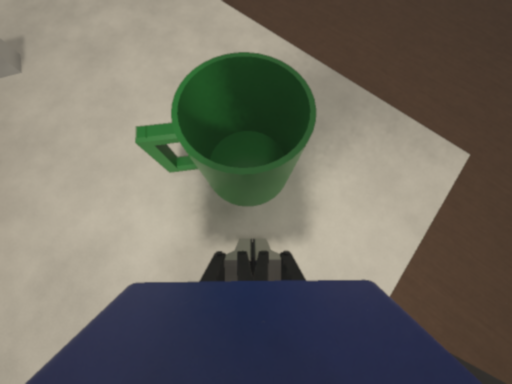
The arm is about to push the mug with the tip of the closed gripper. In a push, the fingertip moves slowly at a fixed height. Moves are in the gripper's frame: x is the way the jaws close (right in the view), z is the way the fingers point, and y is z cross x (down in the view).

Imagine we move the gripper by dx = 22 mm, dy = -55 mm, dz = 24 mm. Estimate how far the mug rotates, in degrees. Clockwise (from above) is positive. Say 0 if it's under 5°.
-25
